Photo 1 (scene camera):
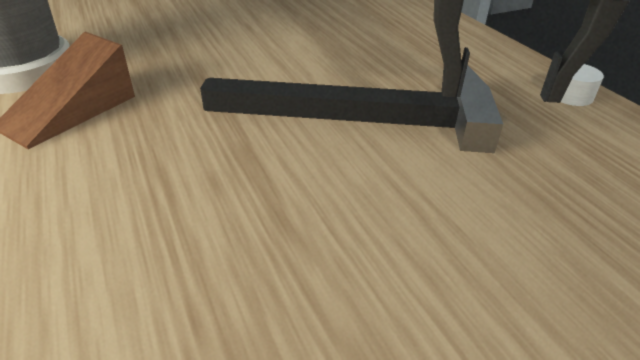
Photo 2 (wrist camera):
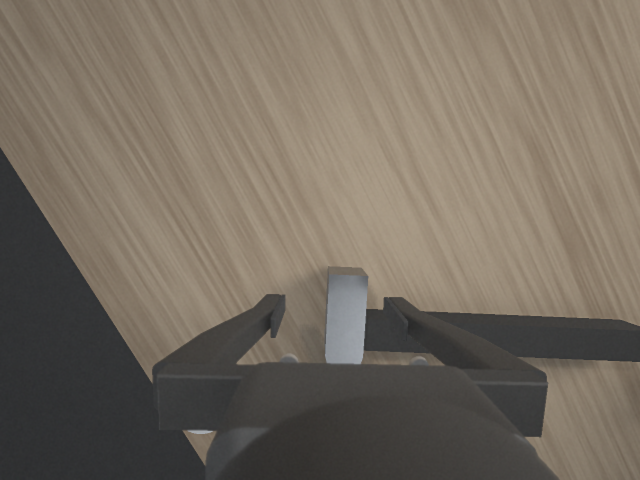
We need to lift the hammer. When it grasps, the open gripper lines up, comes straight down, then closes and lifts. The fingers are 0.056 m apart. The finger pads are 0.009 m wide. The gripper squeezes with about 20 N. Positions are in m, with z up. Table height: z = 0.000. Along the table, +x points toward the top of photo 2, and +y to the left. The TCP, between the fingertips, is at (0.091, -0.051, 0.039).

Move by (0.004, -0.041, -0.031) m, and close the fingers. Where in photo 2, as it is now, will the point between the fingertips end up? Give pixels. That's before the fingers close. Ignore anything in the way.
(389, 281)

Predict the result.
A finger hits the hammer on the way in.
